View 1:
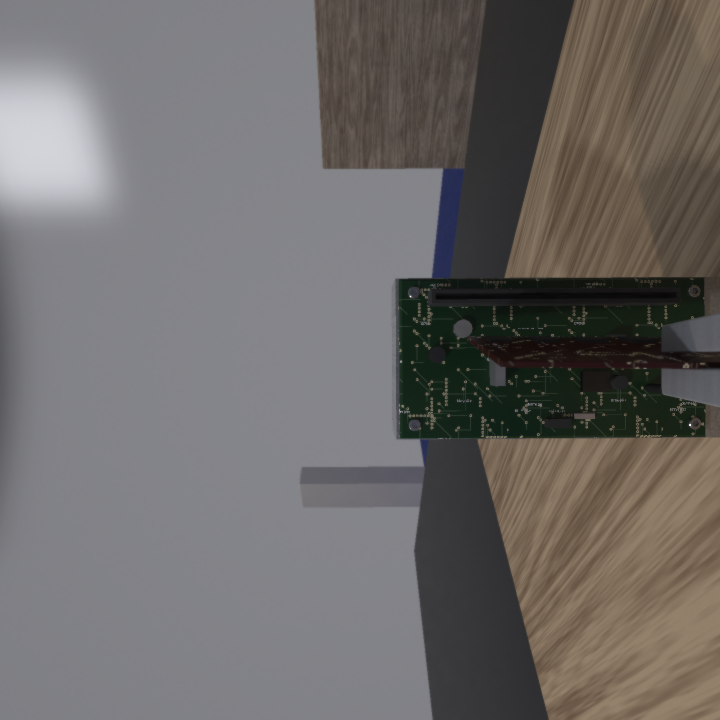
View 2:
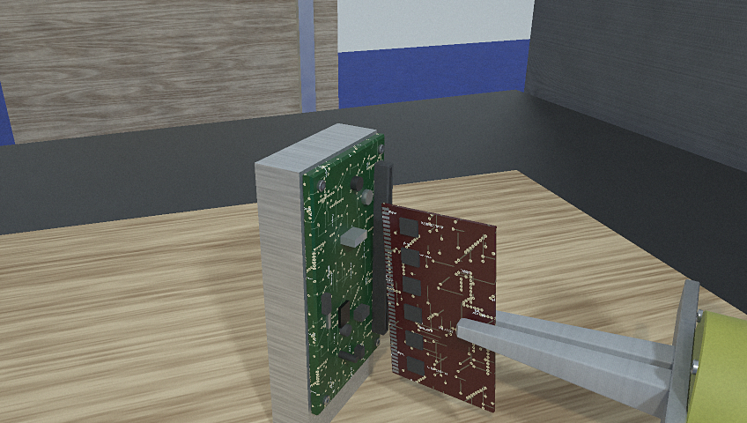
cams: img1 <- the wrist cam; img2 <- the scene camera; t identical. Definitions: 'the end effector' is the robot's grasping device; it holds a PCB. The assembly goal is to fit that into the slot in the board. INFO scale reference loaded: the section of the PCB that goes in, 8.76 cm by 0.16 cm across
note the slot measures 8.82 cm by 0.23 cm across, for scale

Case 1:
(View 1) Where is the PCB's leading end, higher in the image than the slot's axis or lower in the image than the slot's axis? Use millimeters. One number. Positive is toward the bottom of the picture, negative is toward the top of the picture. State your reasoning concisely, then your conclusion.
Leading end at (595, 338), slot at (556, 295)
Gap along the axis ≈ 8.1 mm
Pushed straight in, it lands at (583, 339)
Its miss has a component of 48.5 px toward the bottom of the picture
Scale that way ≈ 2.74 px/mm
Offset = 48.5 / 2.74 = 17.7 mm
Answer: 17.7
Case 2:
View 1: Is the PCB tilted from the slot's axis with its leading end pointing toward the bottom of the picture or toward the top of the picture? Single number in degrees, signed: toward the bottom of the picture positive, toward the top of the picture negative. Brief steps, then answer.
Leading end at (595, 338)
50 mm back along its center line: (689, 362)
If it were straight, that would be at (712, 328)
The difference has a component of 29.6 px toward the bottom of the picture
At about 4.29 px/mm, that's 29.6 / 4.29 = 6.9 mm
Its tail end leans asin(6.9 / 50) = 8° that way, so its leading end points toward the top of the picture
Answer: -8
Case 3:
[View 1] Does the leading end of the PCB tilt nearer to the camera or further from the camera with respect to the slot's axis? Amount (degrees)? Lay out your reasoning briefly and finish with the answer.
Leading end at (595, 338)
50 mm back along its center line: (689, 362)
If it were straight, that would be at (712, 328)
The difference has a component of 26.8 px nearer to the camera
At about 4.28 px/mm, that's 26.8 / 4.28 = 6.3 mm
Its tail end leans asin(6.3 / 50) = 7° that way, so its leading end points further from the camera
Answer: further, 7 degrees
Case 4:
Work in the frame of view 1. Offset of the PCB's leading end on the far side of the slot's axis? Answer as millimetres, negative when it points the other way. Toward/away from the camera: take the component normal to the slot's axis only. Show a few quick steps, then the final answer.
View 1: leading end at (595, 338), slot at (556, 295)
View 2: leading end at (387, 292), slot at (388, 254)
Let g be the gap along the axis, d the offset away from view 1's camera, and s the offset downward in view 1
s ≈ 17.7 mm
In view 1 it looks 7.6 mm out along the axis: 0.43 g + 0.9 d - 0.11 s = 7.6
In view 2 it looks 4.1 mm out along the axis: 0.92 g + 0.26 d - 0.29 s = 4.1
Solving: g = 8.1 mm, d = 6.7 mm
Answer: 6.7
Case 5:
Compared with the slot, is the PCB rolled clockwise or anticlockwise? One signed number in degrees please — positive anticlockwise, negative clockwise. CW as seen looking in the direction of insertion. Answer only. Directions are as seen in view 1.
0
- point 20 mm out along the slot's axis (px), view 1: (584, 286)
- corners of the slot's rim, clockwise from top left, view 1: (439, 293), (672, 292), (672, 298), (439, 299)
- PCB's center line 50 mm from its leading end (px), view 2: (485, 322)
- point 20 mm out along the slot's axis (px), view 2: (426, 264)
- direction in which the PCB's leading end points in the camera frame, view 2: [-0.79, -0.17, 0.58]
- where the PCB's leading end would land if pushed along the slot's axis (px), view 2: (372, 287)
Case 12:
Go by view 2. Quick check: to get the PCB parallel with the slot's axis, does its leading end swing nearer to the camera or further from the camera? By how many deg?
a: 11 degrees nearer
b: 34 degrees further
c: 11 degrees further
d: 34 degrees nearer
a
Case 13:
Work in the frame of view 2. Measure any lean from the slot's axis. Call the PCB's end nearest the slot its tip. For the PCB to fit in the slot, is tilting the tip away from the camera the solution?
No
